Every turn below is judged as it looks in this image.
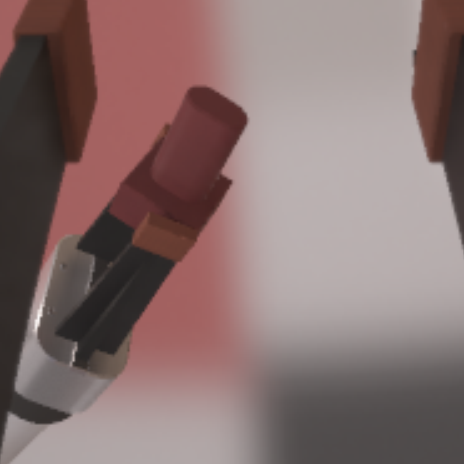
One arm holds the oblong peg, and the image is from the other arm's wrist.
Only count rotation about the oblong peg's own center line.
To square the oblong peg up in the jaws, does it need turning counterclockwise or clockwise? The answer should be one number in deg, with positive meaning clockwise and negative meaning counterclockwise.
-20.7
